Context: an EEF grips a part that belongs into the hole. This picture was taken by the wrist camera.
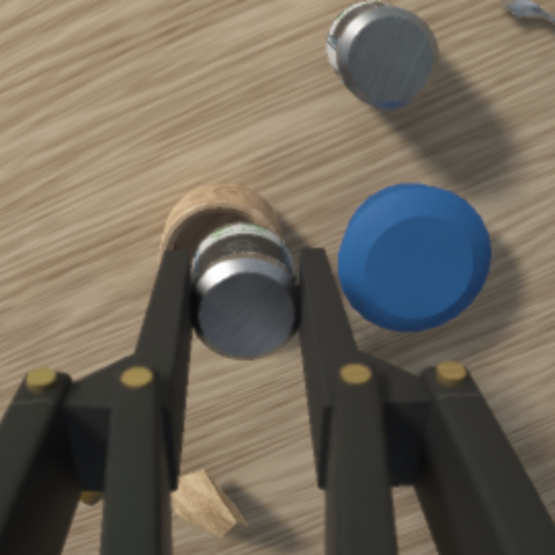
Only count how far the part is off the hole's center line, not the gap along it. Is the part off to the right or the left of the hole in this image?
The right
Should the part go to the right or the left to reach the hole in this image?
The left
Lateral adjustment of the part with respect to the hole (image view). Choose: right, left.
Left
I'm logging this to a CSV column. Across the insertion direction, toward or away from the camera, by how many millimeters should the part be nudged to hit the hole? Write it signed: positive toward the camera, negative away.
-5.4
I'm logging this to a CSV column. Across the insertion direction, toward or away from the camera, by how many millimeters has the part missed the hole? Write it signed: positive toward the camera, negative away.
5.4
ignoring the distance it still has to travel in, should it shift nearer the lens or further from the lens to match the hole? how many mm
further from the lens, 5.4 mm
